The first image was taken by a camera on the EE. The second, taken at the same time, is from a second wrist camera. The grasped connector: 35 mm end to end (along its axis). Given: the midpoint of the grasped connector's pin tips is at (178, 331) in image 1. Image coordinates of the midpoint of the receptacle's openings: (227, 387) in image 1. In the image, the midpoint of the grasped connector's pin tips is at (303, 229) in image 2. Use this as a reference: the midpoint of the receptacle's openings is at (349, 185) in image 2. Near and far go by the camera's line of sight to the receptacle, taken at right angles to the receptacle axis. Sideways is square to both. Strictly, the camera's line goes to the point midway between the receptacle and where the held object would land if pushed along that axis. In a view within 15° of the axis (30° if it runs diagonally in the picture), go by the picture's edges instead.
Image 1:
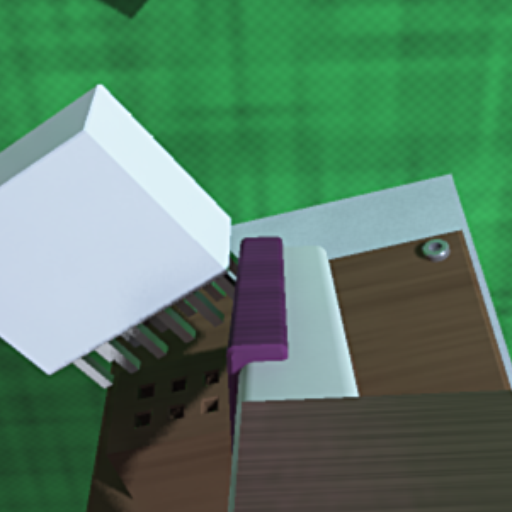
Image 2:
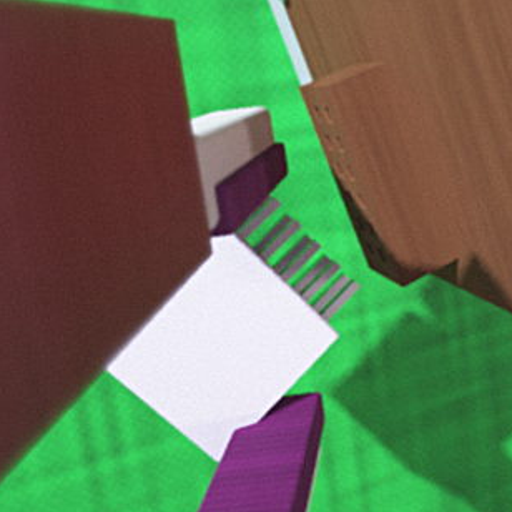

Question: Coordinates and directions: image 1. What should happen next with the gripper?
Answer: Swing the grasped connector's tail end 18° right and 9° closer to the camera, pivoting on its leading end. Shift the grasped connector 0.003 m right and 0.005 m closer to the camera. Then guide it straight in.

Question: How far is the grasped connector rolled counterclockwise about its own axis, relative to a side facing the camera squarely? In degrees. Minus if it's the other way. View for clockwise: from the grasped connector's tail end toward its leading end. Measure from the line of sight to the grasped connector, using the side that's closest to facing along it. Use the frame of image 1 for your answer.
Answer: -35

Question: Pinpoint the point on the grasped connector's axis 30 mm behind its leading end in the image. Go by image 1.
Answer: (29, 196)

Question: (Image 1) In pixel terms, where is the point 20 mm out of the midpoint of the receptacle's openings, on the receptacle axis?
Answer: (181, 290)

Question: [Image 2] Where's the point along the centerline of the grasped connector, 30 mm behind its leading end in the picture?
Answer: (168, 363)

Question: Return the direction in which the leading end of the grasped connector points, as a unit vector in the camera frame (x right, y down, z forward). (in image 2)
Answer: [0.68, -0.69, 0.24]

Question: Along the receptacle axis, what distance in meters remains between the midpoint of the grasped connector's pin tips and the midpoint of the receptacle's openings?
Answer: 0.009 m

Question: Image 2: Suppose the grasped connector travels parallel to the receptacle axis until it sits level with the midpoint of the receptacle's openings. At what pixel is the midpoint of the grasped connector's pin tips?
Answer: (351, 206)

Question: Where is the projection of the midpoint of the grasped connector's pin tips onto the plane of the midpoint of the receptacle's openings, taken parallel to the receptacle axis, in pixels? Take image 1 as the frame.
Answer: (198, 373)

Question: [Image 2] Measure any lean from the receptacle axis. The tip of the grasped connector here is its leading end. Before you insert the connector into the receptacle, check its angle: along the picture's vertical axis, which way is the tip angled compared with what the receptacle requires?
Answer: Up

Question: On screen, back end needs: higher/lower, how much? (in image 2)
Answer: Higher, 19°
